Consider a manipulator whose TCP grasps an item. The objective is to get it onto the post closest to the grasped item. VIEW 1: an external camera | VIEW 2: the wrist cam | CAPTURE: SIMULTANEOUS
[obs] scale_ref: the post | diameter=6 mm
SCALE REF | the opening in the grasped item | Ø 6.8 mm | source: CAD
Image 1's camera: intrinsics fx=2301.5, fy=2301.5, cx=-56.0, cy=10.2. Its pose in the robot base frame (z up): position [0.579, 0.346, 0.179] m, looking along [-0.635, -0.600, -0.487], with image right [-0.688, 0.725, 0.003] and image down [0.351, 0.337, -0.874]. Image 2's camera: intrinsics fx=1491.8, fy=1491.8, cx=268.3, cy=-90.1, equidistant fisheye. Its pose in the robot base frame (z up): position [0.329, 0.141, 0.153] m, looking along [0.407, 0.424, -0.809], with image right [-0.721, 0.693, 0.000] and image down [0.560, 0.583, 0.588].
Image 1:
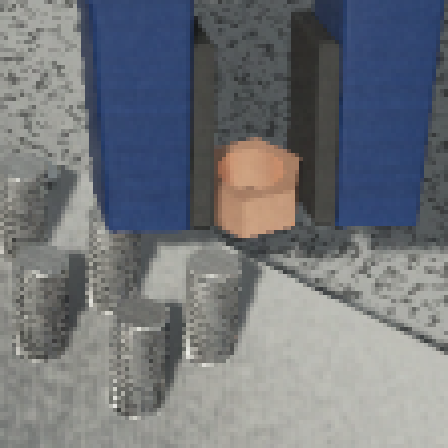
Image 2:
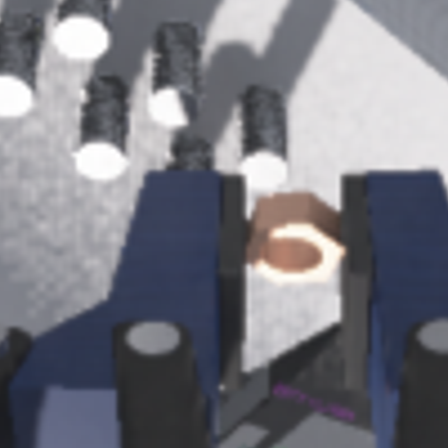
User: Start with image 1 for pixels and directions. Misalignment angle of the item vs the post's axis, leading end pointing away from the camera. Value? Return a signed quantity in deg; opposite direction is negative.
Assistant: 4

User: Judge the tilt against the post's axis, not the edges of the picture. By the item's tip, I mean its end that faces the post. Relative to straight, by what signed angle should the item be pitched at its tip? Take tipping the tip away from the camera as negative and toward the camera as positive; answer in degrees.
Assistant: +4°

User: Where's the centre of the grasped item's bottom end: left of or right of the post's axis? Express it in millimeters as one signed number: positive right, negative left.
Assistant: 3.4
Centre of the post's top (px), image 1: (214, 262)
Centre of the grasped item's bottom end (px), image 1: (250, 208)
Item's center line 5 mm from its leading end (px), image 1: (250, 170)
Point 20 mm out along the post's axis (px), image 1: (225, 102)
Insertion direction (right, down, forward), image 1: [0.00, 0.87, 0.49]
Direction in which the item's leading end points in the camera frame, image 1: [0.06, 0.84, 0.54]
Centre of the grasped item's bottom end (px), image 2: (294, 218)
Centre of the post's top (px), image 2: (263, 171)
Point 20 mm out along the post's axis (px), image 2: (262, 310)
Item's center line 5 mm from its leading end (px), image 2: (291, 254)
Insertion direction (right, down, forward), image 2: [0.00, -0.59, 0.81]
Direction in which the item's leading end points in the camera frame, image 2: [0.07, -0.64, 0.77]
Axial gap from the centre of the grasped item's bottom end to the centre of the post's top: 6.9 mm
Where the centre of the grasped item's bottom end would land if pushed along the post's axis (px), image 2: (293, 172)
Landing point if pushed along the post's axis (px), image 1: (245, 262)
